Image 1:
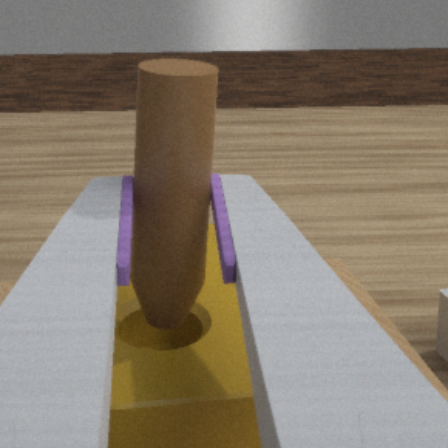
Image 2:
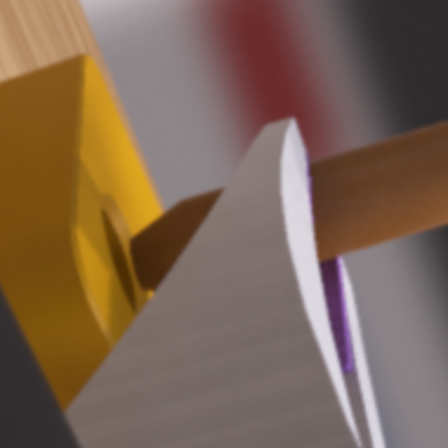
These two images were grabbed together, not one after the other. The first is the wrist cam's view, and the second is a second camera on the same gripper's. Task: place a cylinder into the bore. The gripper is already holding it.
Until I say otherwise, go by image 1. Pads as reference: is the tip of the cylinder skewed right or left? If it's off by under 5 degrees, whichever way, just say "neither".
neither
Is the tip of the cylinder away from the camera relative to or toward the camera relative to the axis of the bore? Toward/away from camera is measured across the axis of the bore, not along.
Toward
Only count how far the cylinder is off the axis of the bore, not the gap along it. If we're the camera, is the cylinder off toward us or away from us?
toward us
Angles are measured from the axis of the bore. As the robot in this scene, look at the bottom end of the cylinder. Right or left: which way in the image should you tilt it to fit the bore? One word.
right
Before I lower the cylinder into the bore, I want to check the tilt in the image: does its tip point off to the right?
No
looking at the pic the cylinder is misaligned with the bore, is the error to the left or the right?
to the right
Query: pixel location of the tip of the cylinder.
[165, 318]
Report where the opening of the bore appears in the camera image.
[160, 320]
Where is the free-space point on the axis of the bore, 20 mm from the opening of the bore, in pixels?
[159, 229]
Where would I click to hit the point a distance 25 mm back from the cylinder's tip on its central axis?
[171, 203]
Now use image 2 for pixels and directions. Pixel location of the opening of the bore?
[126, 257]
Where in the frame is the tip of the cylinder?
[137, 264]
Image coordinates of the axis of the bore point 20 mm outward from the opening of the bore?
[248, 213]
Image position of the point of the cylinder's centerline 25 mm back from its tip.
[293, 217]
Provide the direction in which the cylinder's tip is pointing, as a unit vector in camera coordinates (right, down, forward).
[-0.96, 0.27, -0.07]
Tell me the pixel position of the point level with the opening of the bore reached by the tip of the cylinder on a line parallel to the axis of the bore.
[128, 267]
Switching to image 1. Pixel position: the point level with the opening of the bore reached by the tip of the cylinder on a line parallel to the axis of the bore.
[165, 324]
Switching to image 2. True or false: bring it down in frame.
False
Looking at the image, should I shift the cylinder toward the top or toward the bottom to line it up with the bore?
Shift it toward the top of the image.
